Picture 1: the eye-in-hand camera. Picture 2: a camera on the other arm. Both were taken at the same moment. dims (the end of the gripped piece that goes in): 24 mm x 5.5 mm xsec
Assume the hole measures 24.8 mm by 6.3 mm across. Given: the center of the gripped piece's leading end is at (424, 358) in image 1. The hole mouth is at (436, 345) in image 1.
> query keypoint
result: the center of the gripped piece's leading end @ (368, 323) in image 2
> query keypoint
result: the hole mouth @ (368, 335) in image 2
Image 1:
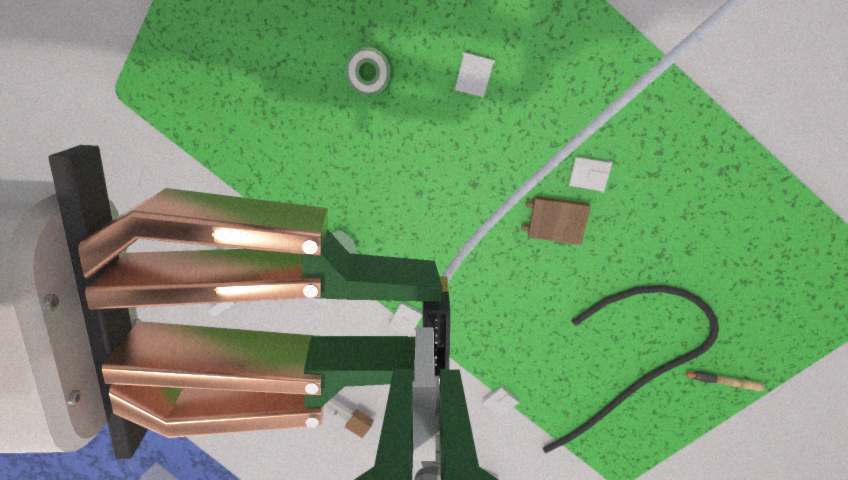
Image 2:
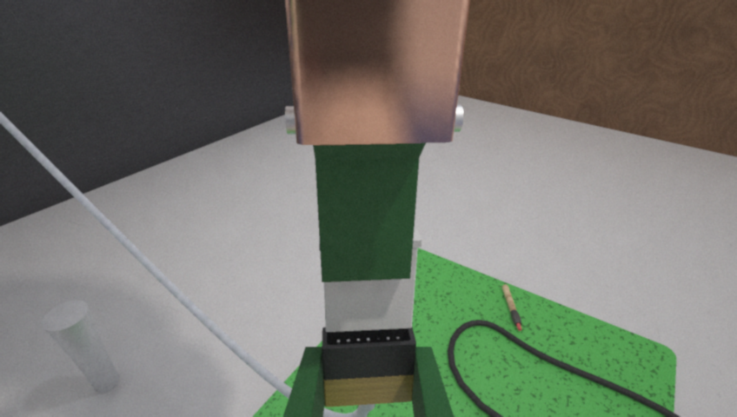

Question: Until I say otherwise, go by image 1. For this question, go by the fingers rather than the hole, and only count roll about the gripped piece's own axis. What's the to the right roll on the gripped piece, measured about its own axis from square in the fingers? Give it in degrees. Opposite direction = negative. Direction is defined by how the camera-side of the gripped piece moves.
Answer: 0
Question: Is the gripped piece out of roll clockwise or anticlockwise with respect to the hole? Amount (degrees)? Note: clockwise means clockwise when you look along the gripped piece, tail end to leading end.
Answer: 0°
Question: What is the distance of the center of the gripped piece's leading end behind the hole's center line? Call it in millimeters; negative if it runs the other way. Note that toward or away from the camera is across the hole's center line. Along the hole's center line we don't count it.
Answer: -0.4
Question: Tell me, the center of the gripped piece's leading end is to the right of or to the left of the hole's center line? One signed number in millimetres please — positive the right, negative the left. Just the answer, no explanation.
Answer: -3.8
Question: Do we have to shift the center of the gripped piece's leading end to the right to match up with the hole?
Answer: yes
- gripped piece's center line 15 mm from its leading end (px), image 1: (424, 390)
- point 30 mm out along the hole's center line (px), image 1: (438, 409)
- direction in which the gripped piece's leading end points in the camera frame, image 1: [0.01, -0.39, 0.92]
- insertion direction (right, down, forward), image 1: [0.01, -0.38, 0.92]
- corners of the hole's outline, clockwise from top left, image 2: (327, 330), (407, 326), (411, 340), (326, 345)
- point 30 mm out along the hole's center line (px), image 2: (369, 249)
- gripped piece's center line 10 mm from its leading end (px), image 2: (368, 295)
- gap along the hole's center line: 7.7 mm
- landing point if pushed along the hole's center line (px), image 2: (368, 344)
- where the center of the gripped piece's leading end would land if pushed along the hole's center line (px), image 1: (425, 344)
